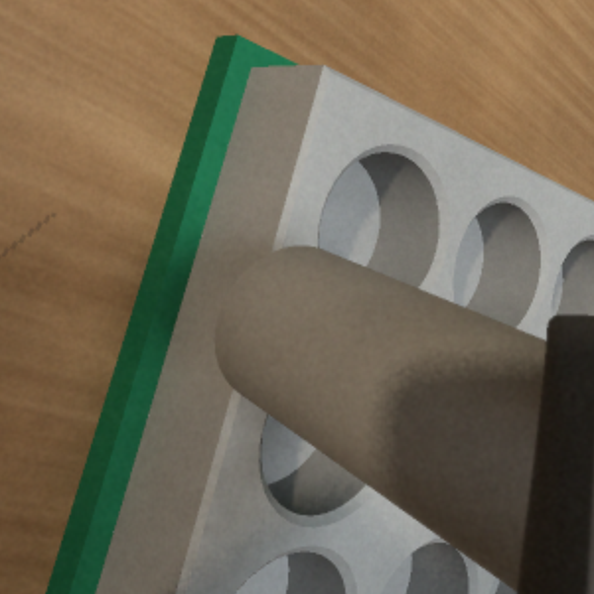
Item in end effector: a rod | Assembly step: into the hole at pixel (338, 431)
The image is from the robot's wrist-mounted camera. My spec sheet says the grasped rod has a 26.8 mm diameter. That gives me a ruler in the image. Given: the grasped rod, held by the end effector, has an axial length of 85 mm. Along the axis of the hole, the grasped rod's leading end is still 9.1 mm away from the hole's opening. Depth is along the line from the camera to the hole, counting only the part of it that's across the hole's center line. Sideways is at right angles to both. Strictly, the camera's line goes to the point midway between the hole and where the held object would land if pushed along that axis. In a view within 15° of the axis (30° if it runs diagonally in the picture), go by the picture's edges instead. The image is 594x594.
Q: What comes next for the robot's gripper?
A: Tilt the rod's tail end 8° up in the image and 3° away from the camera, pivoting on its tip. Move the rod 14.7 mm down in the image and 27.6 mm away from the camera. Then slide it straight in.
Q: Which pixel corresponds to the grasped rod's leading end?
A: (291, 324)
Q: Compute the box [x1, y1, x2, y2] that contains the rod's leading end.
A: [214, 246, 358, 402]
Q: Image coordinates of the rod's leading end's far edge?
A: (348, 347)
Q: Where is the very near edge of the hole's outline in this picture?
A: (275, 413)
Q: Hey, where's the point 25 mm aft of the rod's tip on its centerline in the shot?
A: (380, 373)
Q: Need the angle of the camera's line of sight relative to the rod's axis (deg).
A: 36
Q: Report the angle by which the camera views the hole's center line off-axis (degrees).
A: 44
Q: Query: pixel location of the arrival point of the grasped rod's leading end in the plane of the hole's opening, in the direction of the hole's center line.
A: (258, 315)
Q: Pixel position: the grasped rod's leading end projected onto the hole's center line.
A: (370, 443)
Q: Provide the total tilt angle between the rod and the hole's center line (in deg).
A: 8
